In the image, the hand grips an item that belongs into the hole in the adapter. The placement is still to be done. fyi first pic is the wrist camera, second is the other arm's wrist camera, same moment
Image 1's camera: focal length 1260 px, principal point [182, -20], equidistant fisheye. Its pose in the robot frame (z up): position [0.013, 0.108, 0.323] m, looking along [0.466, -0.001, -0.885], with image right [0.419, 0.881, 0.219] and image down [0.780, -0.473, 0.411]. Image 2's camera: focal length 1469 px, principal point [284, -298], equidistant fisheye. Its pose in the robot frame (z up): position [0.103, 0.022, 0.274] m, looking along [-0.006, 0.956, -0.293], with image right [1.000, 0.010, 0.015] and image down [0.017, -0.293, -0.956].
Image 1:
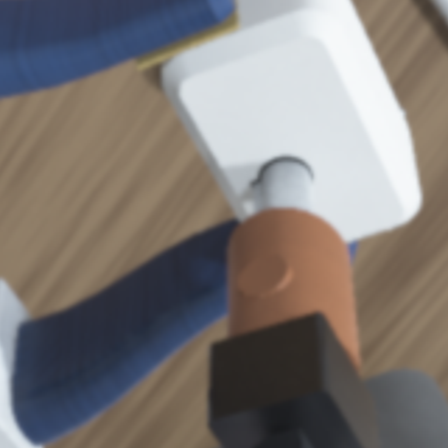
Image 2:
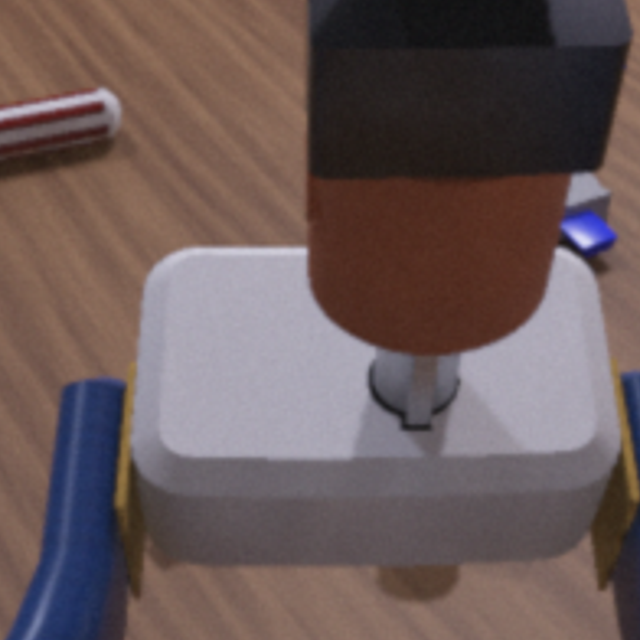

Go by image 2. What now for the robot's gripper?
It's lined up and straight, so slide it straight in.

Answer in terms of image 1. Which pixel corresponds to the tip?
[285, 178]

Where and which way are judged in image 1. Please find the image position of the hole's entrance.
[285, 177]

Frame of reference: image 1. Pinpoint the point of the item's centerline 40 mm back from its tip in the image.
[295, 417]

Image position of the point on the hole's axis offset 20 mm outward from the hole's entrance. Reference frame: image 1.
[290, 285]

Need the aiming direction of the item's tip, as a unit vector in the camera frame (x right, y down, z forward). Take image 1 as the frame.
[0.04, -0.51, 0.86]

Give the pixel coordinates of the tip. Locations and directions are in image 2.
[415, 379]

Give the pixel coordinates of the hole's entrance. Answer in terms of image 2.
[413, 380]

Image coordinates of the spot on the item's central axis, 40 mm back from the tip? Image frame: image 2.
[457, 26]

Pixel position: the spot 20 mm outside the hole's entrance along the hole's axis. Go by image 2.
[431, 231]

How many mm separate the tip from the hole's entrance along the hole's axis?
0.2 mm

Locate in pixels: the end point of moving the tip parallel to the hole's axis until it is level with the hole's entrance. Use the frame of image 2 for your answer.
[415, 380]

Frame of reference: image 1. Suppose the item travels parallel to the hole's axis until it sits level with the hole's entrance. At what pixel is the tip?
[285, 177]
